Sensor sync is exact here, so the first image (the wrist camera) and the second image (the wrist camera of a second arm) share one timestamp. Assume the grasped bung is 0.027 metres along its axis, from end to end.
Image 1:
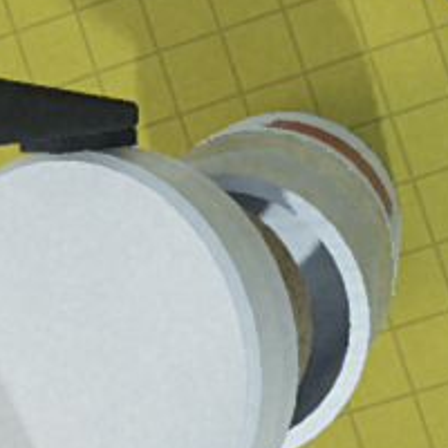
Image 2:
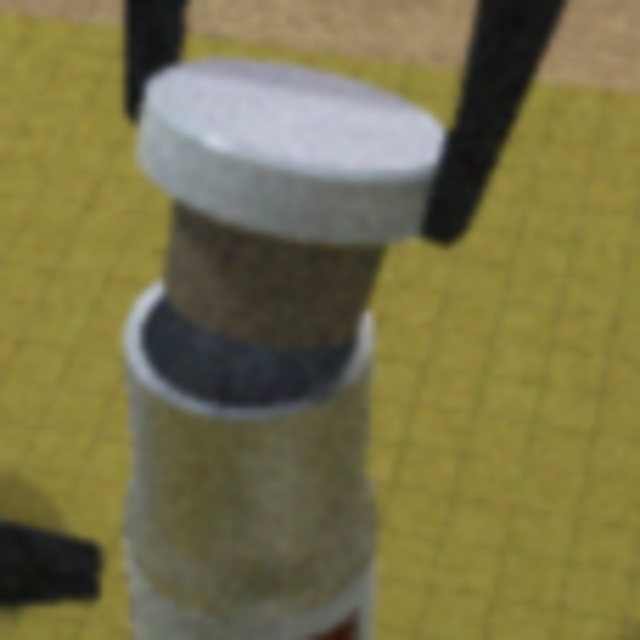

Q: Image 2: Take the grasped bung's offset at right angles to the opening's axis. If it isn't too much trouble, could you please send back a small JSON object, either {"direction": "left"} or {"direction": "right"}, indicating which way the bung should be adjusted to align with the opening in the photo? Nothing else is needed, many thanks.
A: {"direction": "left"}
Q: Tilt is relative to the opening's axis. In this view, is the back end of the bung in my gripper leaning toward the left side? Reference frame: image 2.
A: No
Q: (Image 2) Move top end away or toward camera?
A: toward
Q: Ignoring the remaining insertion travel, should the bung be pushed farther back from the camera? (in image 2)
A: No.
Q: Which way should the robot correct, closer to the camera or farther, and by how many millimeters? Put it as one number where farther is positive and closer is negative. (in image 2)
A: -1 mm
